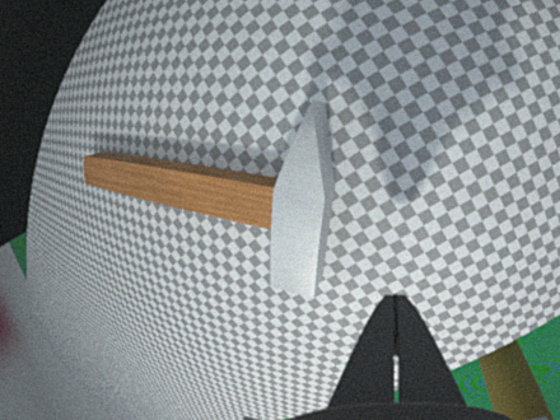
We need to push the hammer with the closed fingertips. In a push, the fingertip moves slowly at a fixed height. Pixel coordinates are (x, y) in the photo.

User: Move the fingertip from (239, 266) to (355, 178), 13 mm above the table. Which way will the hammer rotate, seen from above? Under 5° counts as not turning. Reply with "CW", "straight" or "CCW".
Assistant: CCW
